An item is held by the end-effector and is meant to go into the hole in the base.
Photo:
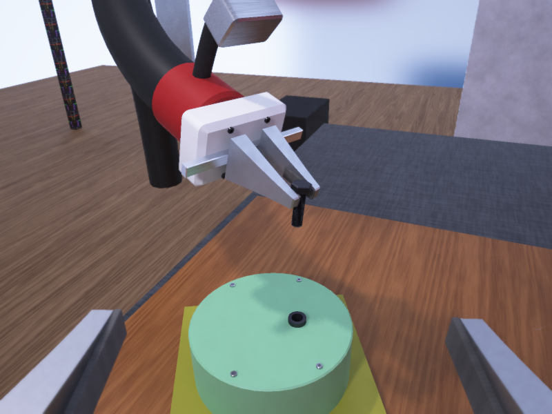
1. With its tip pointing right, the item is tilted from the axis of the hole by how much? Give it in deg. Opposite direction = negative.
-6
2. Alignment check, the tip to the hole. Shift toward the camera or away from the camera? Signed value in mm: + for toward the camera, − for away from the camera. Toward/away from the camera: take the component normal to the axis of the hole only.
1
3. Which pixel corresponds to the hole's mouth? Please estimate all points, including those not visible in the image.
(297, 317)
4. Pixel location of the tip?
(296, 224)
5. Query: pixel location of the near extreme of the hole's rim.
(297, 321)
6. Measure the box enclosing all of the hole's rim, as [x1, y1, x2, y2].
[291, 313, 303, 321]
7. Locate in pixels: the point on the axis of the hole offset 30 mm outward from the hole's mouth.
(297, 287)
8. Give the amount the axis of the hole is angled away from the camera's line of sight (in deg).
48°
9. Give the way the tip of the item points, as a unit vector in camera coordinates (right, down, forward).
[-0.08, 0.88, 0.47]
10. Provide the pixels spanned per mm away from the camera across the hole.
0.9
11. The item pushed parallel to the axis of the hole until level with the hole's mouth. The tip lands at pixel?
(296, 316)
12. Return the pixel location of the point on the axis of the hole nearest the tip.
(298, 225)
